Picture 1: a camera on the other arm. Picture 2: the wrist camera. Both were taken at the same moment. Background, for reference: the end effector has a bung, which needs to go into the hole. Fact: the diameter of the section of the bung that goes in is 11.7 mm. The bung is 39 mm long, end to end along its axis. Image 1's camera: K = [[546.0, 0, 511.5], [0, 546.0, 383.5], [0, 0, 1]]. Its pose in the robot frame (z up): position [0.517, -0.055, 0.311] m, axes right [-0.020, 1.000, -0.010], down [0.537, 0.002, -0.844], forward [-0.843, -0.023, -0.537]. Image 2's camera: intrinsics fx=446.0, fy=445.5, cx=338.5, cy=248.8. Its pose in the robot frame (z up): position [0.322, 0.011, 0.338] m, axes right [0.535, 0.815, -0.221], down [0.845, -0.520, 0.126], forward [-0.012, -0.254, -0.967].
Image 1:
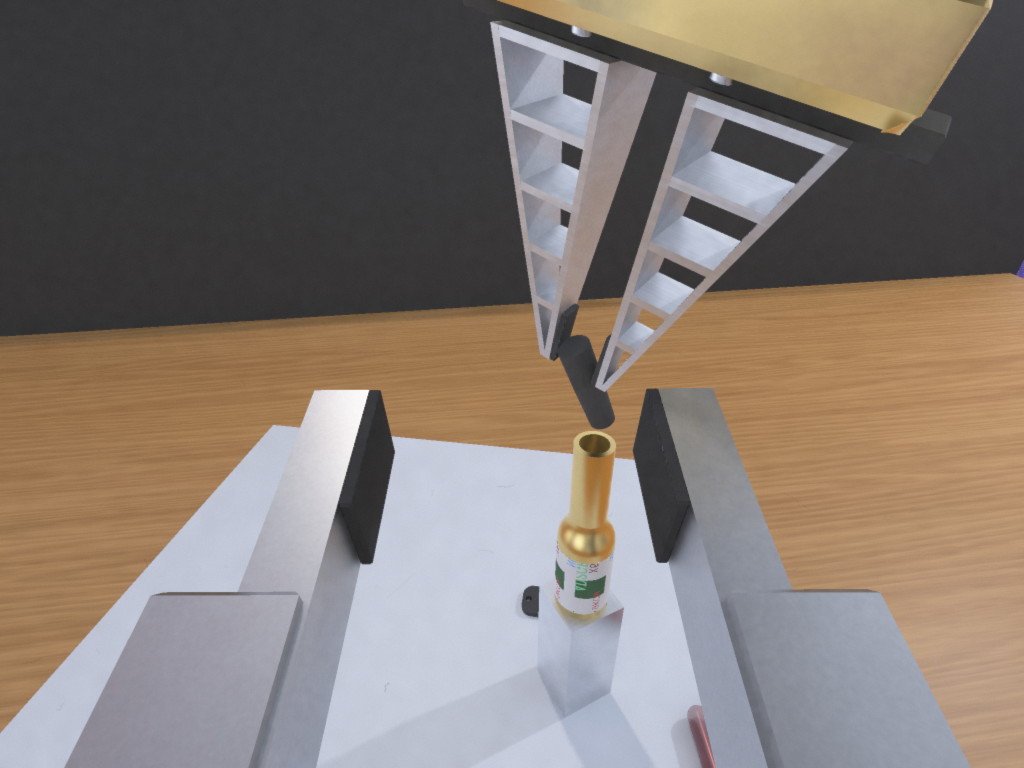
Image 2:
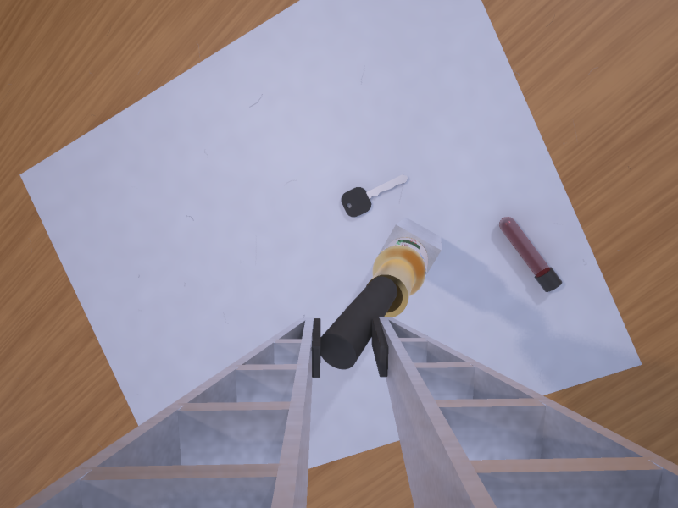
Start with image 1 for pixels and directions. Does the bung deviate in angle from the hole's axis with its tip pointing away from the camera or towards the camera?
Away
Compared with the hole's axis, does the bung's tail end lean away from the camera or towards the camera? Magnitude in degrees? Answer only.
Towards, 10.5°
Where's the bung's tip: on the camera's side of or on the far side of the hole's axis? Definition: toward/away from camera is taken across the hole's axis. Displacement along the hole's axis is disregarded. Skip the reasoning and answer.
Far side
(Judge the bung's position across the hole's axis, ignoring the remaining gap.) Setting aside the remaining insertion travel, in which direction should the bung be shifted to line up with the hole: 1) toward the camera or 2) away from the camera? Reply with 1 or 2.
1
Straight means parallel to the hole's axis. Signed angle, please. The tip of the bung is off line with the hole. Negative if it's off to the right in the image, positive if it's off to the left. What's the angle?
-19.4°
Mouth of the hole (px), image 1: [594, 443]
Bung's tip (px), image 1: [602, 419]
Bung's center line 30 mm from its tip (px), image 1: [580, 363]
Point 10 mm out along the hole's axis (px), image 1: [596, 423]
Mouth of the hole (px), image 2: [385, 296]
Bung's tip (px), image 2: [383, 289]
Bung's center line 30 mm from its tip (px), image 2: [348, 335]
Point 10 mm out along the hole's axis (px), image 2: [382, 302]
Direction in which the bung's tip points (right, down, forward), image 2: [0.43, -0.40, 0.81]
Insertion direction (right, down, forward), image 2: [0.22, -0.13, 0.97]
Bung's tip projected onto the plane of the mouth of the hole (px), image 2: [386, 284]
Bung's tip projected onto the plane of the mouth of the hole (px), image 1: [600, 437]
